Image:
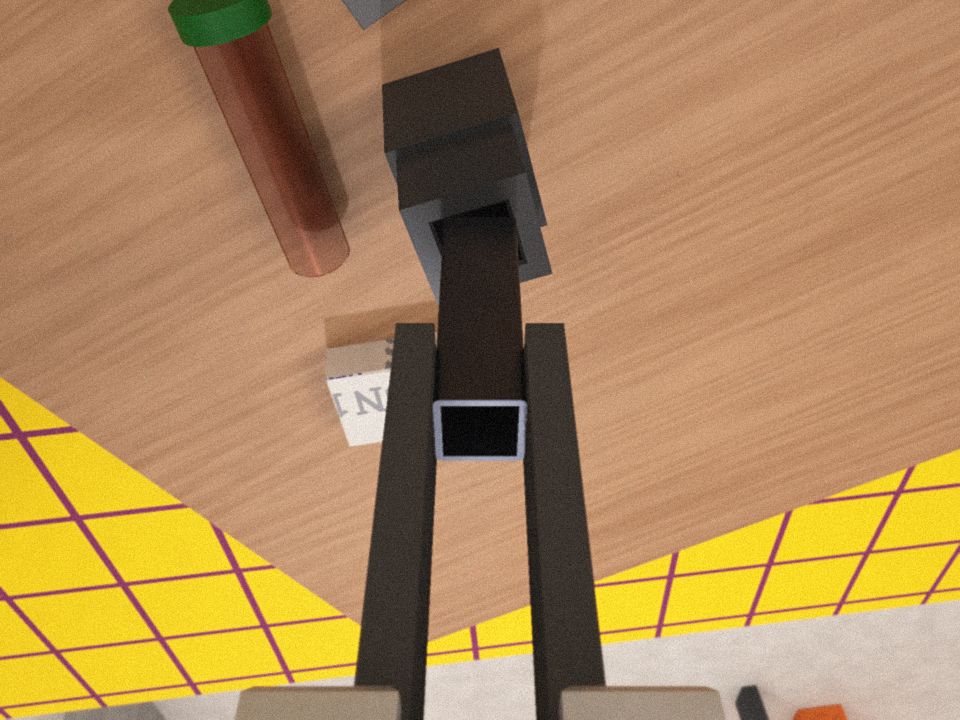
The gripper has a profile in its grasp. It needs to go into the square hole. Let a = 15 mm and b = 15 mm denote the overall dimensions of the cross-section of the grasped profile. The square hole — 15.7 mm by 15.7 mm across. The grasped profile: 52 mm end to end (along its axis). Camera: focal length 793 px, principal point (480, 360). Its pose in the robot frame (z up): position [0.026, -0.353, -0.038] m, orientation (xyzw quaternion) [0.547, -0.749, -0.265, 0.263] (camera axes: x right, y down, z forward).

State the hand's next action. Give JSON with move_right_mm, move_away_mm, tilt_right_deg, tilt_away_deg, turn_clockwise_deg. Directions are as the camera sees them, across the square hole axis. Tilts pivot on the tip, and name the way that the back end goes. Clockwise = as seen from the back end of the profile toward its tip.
{"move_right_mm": 0.0, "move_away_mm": -0.2, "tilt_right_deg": 6, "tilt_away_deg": 1, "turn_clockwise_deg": -15}
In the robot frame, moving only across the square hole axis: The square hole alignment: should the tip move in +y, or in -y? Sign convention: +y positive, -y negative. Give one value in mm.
0
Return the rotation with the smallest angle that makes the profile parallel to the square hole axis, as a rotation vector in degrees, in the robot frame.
[6, -1, 0]
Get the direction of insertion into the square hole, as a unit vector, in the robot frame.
[0.00, 0.00, -1.00]
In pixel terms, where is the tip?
(479, 246)
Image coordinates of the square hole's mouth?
(479, 243)
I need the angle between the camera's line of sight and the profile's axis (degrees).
35.7 deg
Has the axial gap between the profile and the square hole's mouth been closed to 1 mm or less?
Yes
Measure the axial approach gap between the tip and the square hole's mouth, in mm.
1 mm
